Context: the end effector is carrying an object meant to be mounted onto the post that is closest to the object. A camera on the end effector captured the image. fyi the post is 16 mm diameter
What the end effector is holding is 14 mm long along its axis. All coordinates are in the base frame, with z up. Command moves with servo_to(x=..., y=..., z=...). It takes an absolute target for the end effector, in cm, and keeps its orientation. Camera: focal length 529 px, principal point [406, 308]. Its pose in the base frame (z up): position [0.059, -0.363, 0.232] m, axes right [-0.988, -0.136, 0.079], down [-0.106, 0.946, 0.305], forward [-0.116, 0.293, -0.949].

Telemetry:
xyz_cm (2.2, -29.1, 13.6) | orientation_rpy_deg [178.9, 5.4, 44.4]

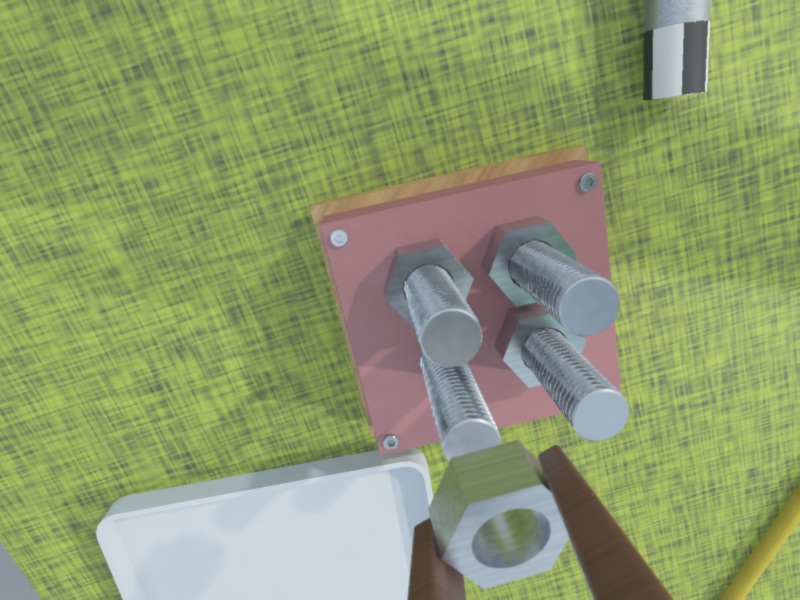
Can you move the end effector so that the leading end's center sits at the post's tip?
servo_to(x=2.2, y=-29.0, z=11.7)
